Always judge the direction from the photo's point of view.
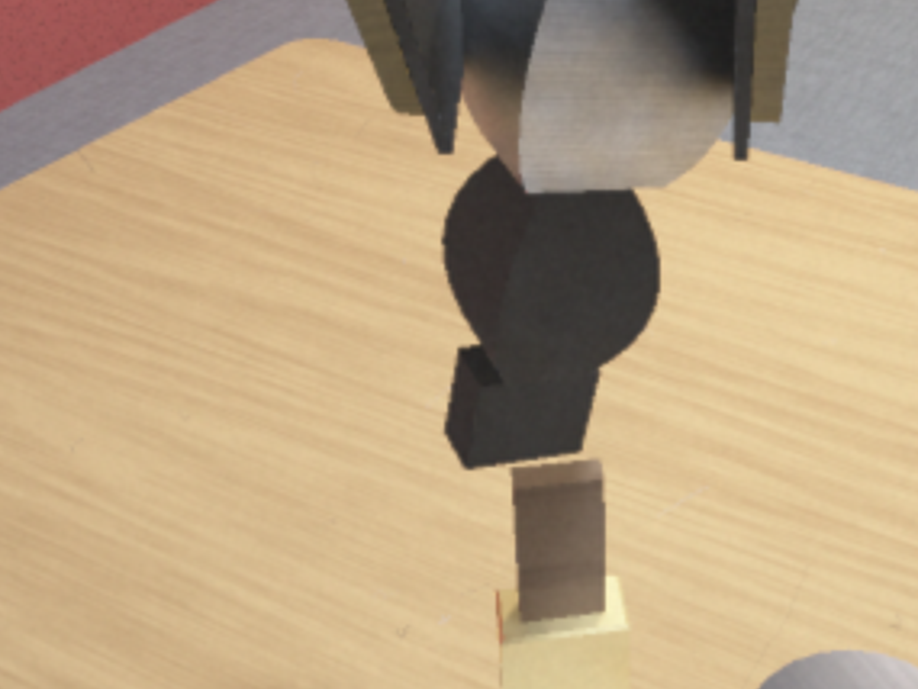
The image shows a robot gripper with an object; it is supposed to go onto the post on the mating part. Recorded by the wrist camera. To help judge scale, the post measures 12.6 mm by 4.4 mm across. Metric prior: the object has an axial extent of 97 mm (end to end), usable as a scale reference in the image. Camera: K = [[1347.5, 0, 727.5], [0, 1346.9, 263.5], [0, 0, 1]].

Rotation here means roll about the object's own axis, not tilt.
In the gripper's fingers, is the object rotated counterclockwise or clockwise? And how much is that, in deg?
30.3° counterclockwise
